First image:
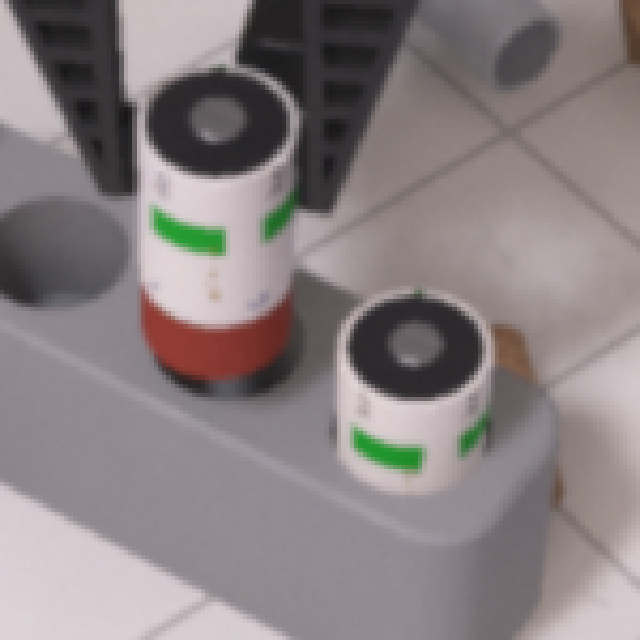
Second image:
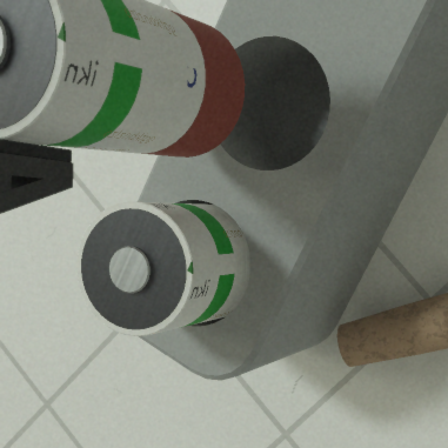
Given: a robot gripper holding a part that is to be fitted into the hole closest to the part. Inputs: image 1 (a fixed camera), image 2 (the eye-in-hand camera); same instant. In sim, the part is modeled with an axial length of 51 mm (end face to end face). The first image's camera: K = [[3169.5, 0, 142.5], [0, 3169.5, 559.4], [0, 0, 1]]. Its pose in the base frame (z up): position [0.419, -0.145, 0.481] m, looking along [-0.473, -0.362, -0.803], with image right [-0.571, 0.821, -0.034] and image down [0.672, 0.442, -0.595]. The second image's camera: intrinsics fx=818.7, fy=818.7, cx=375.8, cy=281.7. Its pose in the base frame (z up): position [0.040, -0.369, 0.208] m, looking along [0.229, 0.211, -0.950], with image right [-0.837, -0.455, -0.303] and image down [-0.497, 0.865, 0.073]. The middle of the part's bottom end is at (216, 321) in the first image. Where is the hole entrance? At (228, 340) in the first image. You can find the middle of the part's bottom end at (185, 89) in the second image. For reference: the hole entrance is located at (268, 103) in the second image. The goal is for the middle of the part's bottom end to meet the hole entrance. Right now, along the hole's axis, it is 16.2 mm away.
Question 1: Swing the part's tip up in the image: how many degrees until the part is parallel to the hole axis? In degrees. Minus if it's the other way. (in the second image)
-2

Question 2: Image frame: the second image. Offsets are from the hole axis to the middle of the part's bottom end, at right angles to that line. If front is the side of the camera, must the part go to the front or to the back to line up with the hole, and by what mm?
To the front, 10 mm.

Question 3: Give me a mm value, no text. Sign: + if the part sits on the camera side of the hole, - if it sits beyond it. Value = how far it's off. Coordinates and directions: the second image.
-10

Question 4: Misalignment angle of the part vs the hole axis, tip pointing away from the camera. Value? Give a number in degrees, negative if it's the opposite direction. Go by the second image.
-1
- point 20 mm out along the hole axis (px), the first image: (226, 265)
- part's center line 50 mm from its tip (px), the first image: (217, 122)
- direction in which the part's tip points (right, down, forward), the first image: [0.01, 0.57, 0.82]
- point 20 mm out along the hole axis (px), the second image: (221, 89)
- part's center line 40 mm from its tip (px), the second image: (38, 55)
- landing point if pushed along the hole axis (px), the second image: (226, 101)
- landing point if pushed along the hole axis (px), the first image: (217, 381)
